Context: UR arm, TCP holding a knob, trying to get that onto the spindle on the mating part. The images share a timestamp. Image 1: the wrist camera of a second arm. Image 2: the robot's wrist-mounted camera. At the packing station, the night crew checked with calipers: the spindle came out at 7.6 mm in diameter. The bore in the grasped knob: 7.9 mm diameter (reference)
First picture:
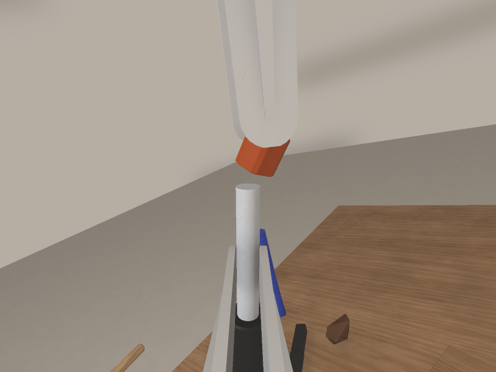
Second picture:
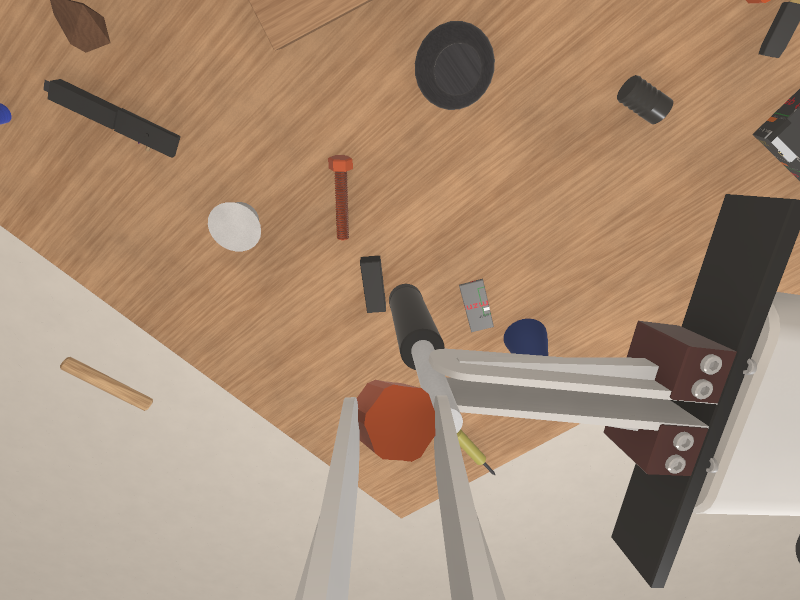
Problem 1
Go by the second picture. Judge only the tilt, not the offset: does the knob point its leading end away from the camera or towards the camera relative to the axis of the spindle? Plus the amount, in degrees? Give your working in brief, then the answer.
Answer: Leading end at [383, 413]
10 mm back along its center line: [396, 419]
If it were straight, that would be at [385, 437]
The difference has a component of 12.3 px towards the camera
At about 4.31 px/mm, that's 12.3 / 4.31 = 2.9 mm
Its rear end leans asin(2.9 / 10) = 17° that way, so its leading end points away from the camera
Answer: away, 17 degrees
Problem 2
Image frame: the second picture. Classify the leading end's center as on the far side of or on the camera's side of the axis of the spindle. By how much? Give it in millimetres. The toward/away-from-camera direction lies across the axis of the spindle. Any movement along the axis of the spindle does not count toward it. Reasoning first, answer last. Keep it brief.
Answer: The second picture: leading end at [383, 413], spindle at [447, 422]
The first picture: leading end at [254, 165], spindle at [247, 186]
Let g be the gap along the axis, d the offset away from the second picture's camera, and s the offset to the right in the second picture
s ≈ -14.1 mm
In the second picture it looks -6.4 mm out along the axis: 0.53 g + 0.84 d + 0.1 s = -6.4
In the first picture it looks 7.4 mm out along the axis: 0.96 g - 0.1 d - 0.25 s = 7.4
Solving: g = 3.2 mm, d = -8.0 mm
Answer: camera's side, 8.0 mm
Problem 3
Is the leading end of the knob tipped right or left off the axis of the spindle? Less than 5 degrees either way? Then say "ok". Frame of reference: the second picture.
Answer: left
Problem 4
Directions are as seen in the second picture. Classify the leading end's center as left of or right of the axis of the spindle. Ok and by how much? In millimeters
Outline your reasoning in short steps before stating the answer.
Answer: Leading end at [383, 413], spindle at [447, 422]
Gap along the axis ≈ 3.3 mm
Pushed straight on, it lands at [382, 406]
Its miss has a component of 59.7 px left
Scale that way ≈ 4.24 px/mm
Offset = 59.7 / 4.24 = 14.1 mm
Answer: left, 14.1 mm
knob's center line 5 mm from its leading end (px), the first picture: [260, 153]
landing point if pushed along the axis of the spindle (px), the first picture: [254, 174]
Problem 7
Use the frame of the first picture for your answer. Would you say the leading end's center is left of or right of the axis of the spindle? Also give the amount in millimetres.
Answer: right, 2.2 mm
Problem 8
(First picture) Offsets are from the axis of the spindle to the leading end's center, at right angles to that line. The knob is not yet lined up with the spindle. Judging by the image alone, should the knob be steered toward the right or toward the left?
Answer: Toward the left
